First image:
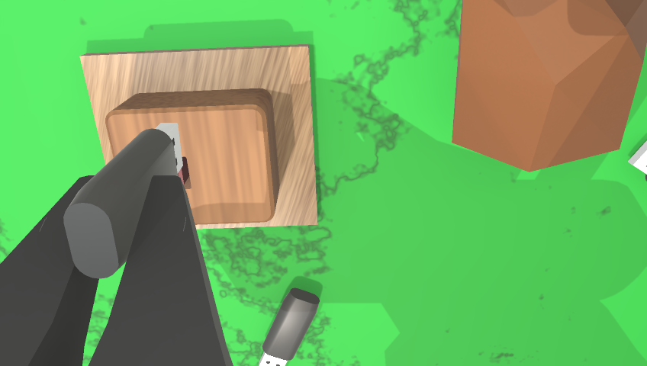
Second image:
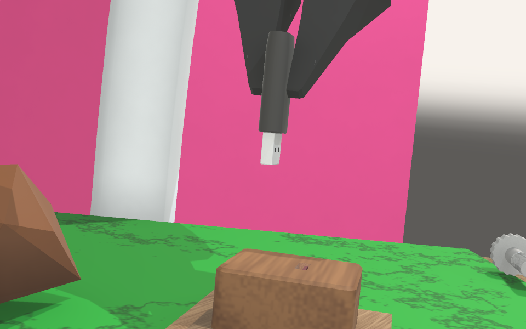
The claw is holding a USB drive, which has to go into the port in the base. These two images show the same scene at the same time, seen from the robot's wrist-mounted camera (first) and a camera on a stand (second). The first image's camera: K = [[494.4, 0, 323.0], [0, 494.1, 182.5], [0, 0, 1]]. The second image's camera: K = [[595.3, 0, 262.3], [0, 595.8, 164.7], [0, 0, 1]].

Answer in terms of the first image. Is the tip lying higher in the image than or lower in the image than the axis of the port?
Higher
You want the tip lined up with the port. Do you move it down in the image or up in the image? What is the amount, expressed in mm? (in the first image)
Down, 26 mm
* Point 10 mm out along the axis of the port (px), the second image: [305, 242]
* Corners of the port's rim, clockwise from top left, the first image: [172, 157], [186, 156], [191, 188], [177, 189]
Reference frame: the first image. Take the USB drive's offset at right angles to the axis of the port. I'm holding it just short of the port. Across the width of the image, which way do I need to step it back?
To the left.
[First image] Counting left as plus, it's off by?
-12 mm
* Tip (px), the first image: [172, 144]
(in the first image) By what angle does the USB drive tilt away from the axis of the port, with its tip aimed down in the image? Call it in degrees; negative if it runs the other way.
0
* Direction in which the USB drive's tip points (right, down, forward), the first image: [0.00, -0.41, 0.91]
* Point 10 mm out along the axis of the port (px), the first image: [174, 184]
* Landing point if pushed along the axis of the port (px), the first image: [207, 101]
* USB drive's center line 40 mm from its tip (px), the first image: [112, 217]
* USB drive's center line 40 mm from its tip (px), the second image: [279, 58]
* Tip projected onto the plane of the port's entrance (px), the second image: [259, 275]
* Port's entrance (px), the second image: [302, 266]
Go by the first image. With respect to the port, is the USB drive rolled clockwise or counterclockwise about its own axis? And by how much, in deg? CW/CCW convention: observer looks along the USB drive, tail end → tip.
Clockwise, 2°
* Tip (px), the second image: [269, 164]
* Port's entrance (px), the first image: [182, 173]
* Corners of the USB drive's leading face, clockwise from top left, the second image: [260, 163], [268, 162], [279, 164], [271, 165]
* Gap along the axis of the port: 43 mm
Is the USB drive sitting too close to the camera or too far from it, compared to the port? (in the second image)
Too close
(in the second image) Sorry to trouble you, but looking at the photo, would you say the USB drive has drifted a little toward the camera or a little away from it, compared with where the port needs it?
toward
